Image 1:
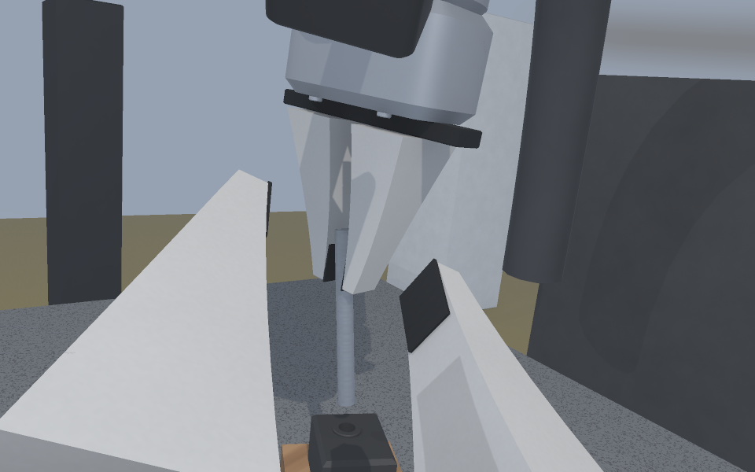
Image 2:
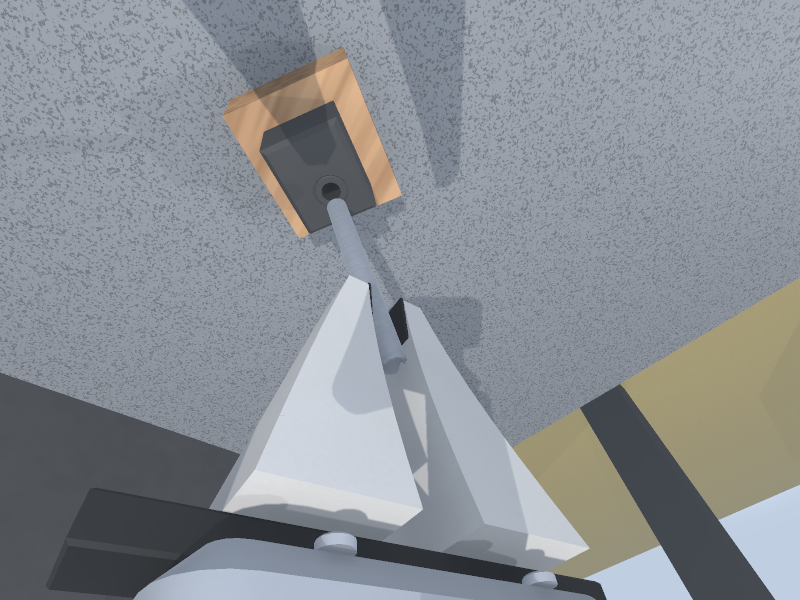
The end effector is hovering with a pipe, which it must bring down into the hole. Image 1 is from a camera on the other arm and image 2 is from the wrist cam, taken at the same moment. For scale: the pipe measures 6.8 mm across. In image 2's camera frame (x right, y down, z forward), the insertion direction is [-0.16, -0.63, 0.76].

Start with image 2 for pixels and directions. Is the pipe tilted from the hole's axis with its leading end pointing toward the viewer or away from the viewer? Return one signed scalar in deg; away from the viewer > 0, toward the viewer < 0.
-5

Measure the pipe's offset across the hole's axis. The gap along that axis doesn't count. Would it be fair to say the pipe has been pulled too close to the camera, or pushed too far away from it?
pushed

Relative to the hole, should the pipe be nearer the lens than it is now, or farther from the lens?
Nearer

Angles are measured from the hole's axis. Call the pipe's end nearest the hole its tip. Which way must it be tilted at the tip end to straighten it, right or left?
right

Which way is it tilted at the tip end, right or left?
left
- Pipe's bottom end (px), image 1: [346, 403]
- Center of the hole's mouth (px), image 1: [347, 427]
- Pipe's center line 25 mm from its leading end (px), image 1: [345, 343]
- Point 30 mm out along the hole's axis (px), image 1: [354, 359]
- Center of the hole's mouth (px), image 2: [331, 191]
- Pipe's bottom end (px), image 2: [336, 207]
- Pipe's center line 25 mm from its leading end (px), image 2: [352, 249]
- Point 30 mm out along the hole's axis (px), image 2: [335, 234]
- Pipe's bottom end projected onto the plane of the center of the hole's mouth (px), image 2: [335, 194]
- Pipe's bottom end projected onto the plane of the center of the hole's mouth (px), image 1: [344, 425]

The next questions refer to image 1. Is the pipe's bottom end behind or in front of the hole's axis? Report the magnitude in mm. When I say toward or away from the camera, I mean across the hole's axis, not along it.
1 mm behind

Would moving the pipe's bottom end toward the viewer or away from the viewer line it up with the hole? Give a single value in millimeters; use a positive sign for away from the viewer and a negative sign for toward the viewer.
-1
